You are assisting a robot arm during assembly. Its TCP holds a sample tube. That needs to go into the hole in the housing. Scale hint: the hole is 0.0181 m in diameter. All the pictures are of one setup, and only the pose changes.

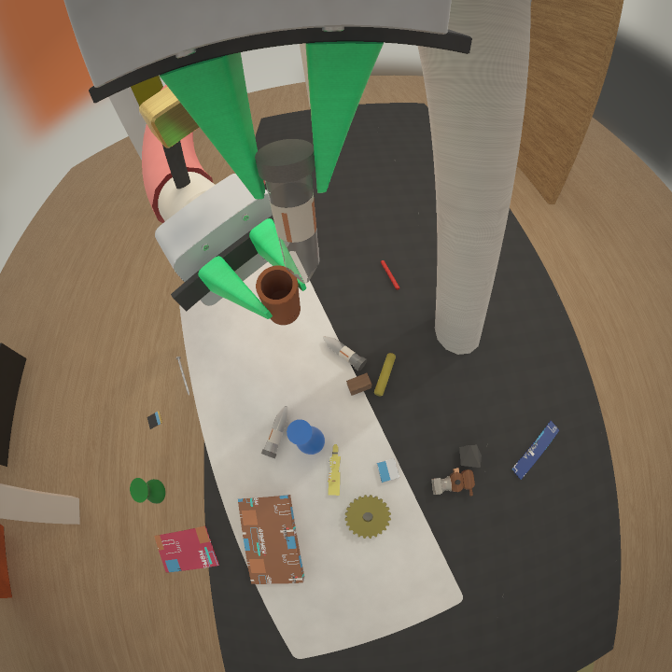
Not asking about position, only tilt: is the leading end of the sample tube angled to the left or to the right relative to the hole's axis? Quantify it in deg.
right, 2.6°

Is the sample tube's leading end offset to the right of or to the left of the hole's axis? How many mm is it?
right, 15.8 mm

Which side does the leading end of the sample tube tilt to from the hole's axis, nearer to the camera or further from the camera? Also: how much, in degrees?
nearer, 16.1°

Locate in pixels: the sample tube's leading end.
(305, 280)

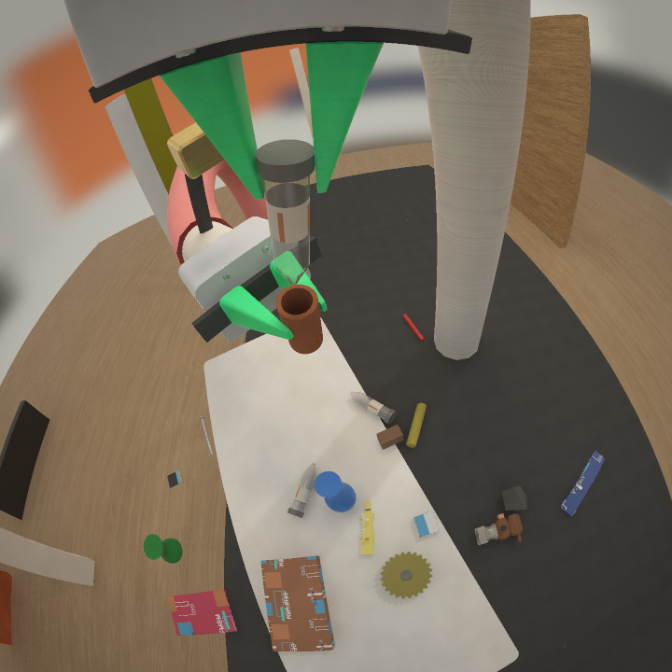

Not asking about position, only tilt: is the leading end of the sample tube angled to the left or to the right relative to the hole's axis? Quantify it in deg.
left, 4.9°

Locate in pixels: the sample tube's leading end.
(293, 281)

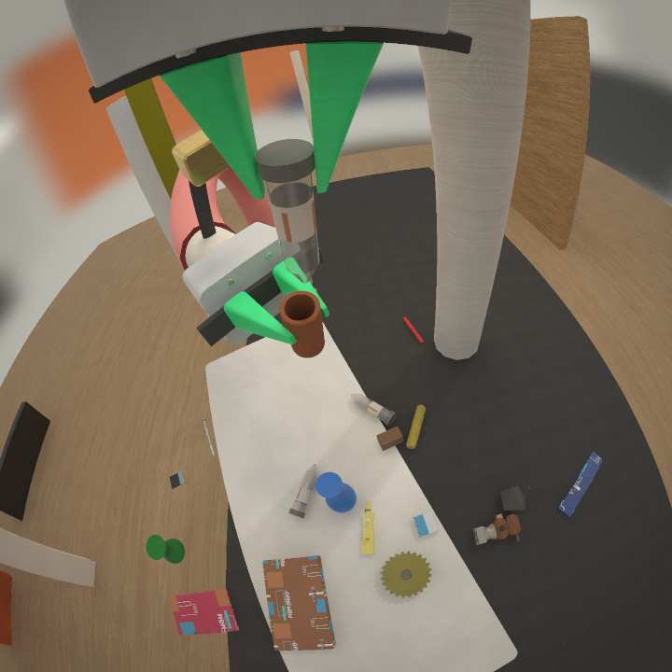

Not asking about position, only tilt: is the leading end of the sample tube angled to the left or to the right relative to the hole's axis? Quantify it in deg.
0.0°

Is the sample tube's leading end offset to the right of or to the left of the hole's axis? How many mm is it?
right, 6.0 mm

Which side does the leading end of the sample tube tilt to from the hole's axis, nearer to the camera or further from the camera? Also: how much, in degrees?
0.0°

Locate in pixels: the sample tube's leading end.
(305, 280)

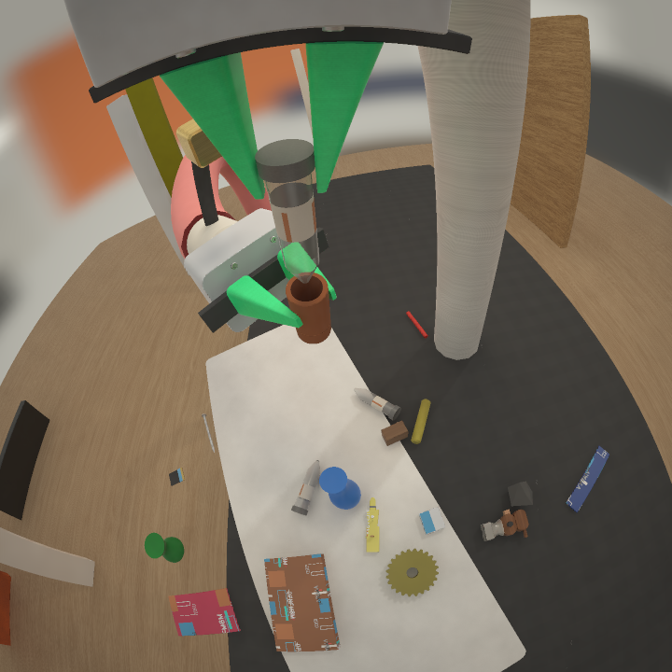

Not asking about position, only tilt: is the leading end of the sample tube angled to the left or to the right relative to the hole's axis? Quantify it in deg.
0.0°

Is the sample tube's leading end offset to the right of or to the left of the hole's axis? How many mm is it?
0.0 mm

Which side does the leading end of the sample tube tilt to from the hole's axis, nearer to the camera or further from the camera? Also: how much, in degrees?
0.0°

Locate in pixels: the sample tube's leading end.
(305, 280)

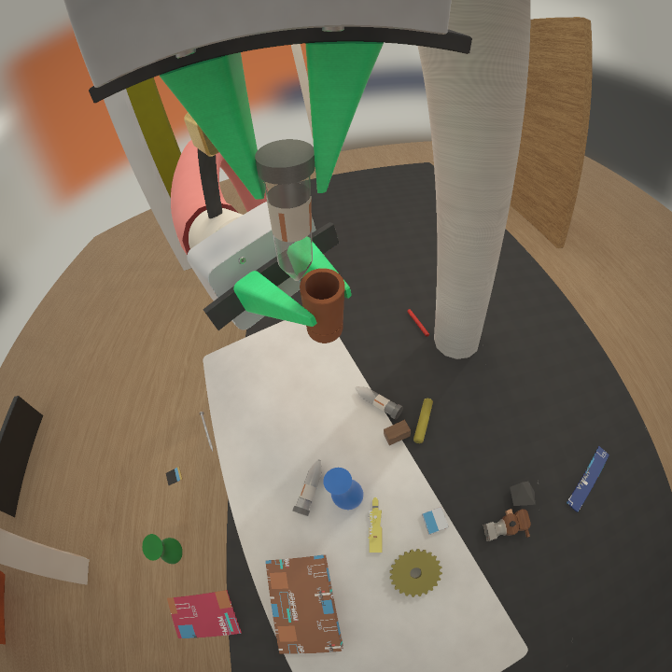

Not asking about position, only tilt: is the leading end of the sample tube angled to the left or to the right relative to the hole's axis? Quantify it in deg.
left, 1.9°

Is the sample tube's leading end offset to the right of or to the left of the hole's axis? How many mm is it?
left, 12.7 mm

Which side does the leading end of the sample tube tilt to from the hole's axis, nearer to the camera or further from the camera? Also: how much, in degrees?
further, 1.4°

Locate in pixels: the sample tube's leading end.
(297, 277)

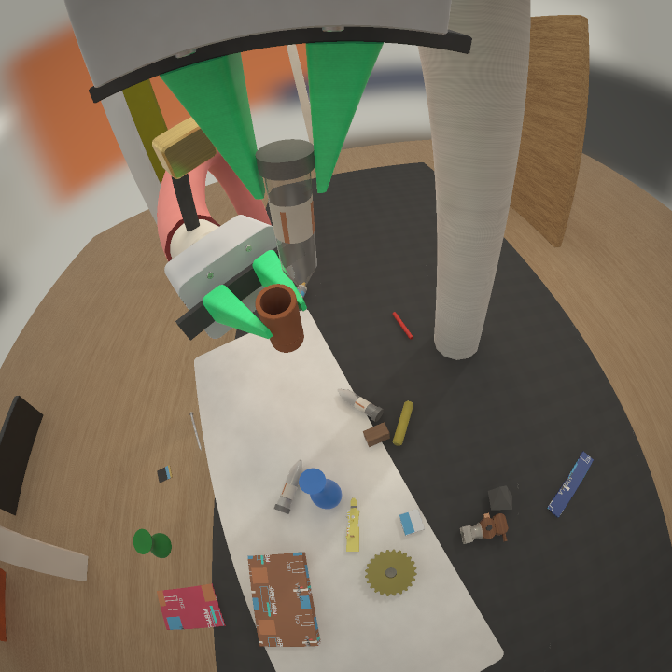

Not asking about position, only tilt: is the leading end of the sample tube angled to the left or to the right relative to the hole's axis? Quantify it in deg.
left, 1.1°

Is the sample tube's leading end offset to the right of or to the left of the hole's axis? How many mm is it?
right, 16.0 mm

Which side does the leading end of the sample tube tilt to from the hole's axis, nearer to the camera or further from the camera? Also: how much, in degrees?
nearer, 4.4°

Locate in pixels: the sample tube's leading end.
(302, 285)

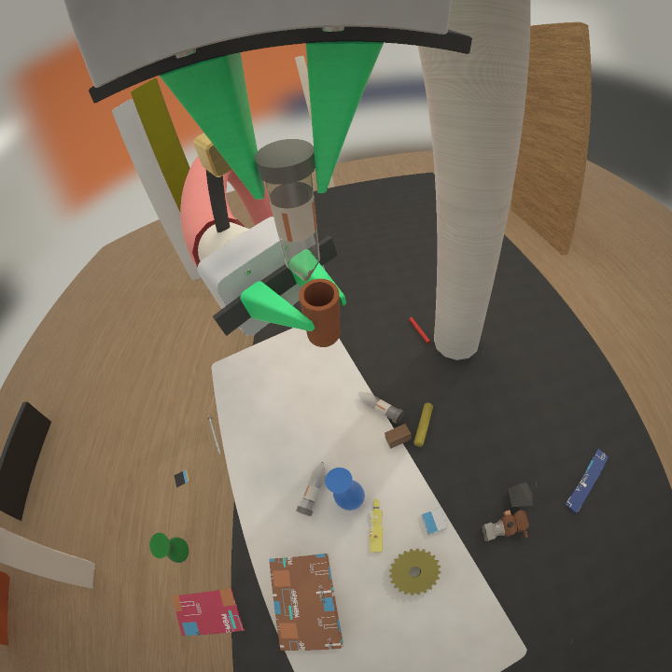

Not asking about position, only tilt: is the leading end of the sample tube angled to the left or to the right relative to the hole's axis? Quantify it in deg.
right, 0.5°

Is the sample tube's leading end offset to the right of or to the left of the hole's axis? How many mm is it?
left, 6.1 mm

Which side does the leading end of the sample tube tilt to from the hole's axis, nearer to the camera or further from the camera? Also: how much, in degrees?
further, 3.0°

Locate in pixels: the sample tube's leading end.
(305, 277)

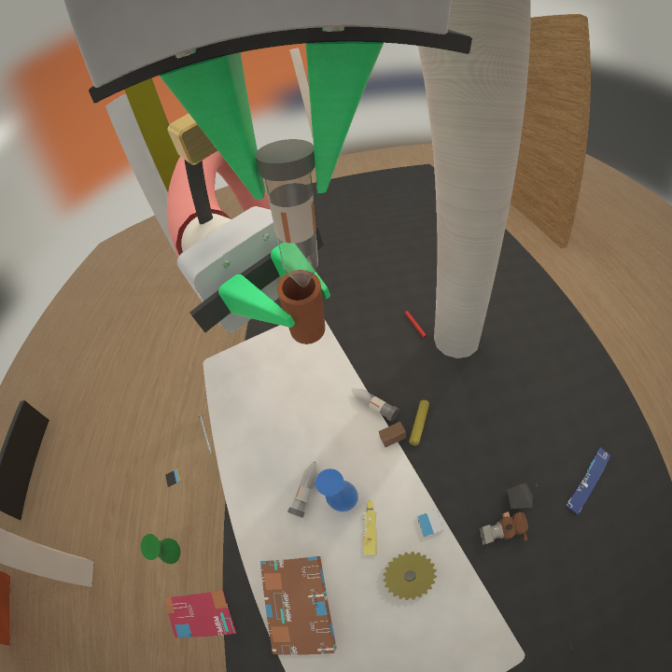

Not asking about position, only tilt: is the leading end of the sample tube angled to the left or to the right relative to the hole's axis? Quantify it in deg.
left, 1.0°

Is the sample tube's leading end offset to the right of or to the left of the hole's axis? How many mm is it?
right, 2.9 mm

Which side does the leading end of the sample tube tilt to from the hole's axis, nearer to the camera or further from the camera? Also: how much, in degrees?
nearer, 2.6°

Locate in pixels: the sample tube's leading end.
(303, 284)
